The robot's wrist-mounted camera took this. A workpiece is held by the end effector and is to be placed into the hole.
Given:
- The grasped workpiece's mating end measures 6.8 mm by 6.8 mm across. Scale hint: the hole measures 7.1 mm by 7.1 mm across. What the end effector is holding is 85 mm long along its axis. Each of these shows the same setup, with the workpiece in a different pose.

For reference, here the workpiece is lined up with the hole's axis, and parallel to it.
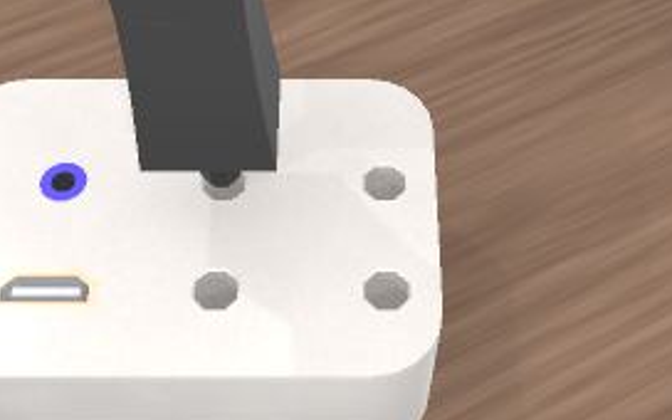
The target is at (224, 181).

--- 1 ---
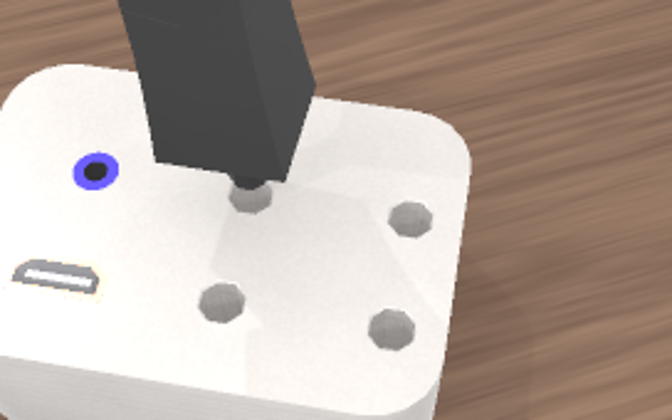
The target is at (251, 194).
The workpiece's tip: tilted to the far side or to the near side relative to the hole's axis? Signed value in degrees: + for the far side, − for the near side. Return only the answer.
-1
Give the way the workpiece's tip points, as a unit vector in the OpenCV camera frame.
[0.06, 0.51, 0.86]
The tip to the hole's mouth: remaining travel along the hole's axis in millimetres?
2.5 mm

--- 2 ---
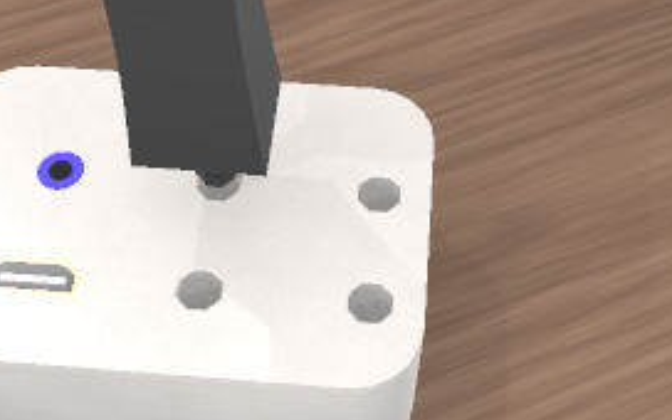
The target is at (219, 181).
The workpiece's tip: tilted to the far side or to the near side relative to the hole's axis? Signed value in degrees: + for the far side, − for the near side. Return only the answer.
0
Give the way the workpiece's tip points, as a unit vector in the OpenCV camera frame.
[-0.01, 0.51, 0.86]
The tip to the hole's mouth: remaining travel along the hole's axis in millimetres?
1.8 mm

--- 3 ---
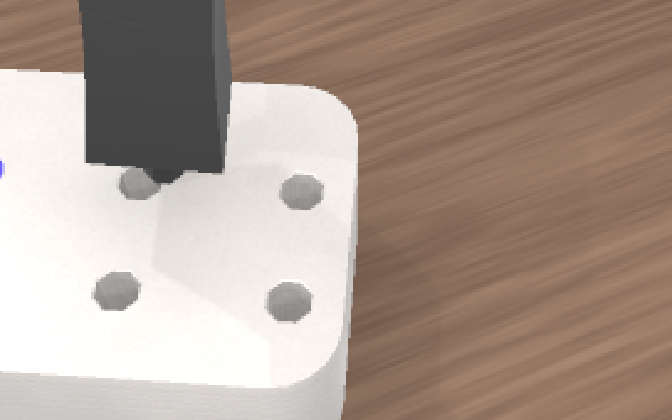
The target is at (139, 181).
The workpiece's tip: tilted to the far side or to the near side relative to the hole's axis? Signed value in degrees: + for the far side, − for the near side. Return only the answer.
3
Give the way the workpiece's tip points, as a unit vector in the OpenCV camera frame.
[-0.13, 0.50, 0.86]
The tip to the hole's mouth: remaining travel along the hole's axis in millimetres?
0.8 mm

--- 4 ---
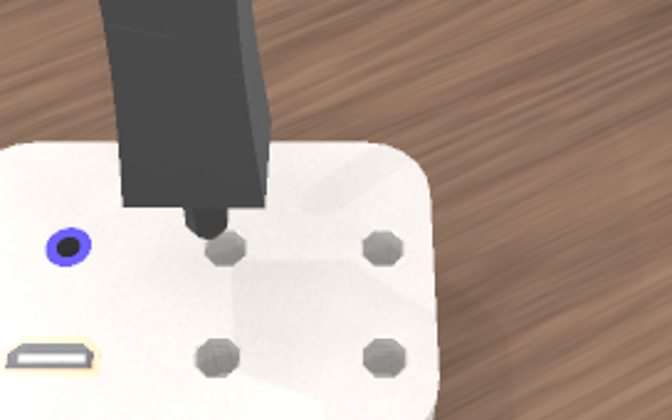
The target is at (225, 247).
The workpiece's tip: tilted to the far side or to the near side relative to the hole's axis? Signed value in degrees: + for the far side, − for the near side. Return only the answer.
-10
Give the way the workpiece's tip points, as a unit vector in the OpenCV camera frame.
[-0.02, 0.65, 0.76]
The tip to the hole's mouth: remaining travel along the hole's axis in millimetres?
11.9 mm

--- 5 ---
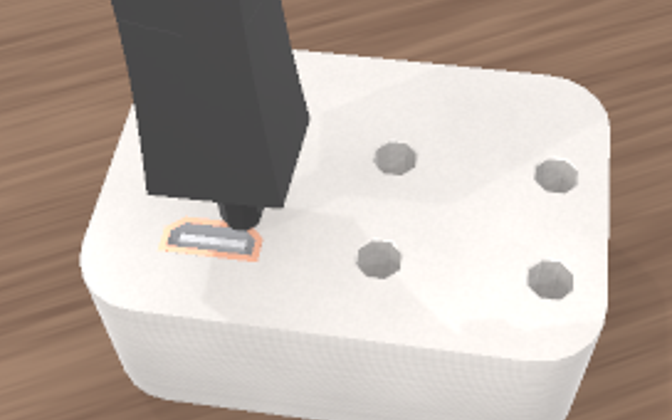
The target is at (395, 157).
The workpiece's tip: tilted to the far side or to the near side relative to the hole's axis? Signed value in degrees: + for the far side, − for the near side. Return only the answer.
-6
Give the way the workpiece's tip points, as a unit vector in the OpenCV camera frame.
[0.05, 0.63, 0.77]
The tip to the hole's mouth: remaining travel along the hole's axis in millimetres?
0.9 mm

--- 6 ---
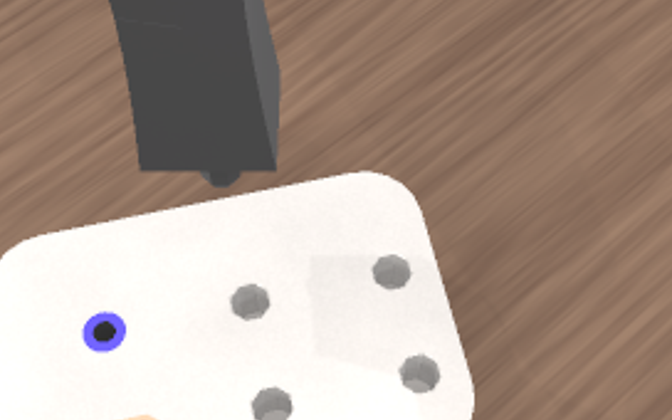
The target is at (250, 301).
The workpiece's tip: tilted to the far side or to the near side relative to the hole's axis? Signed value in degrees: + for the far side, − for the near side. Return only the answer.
-5
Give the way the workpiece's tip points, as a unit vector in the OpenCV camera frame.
[0.00, 0.51, 0.86]
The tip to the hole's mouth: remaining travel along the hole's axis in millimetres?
26.7 mm

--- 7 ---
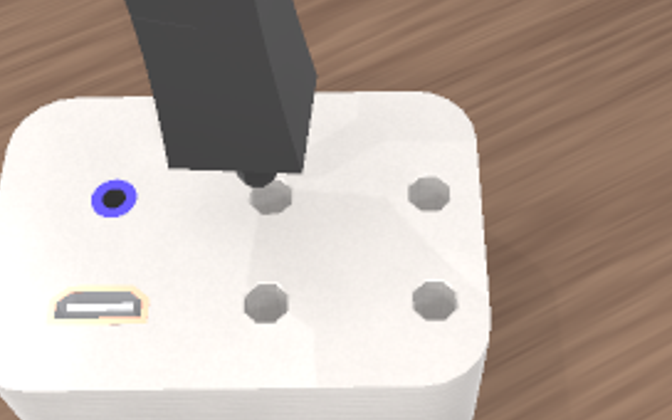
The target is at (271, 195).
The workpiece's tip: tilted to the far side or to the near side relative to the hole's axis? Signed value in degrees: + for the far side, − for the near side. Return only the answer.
-1
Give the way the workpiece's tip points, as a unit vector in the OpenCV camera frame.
[0.08, 0.51, 0.86]
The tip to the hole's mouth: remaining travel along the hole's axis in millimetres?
5.6 mm
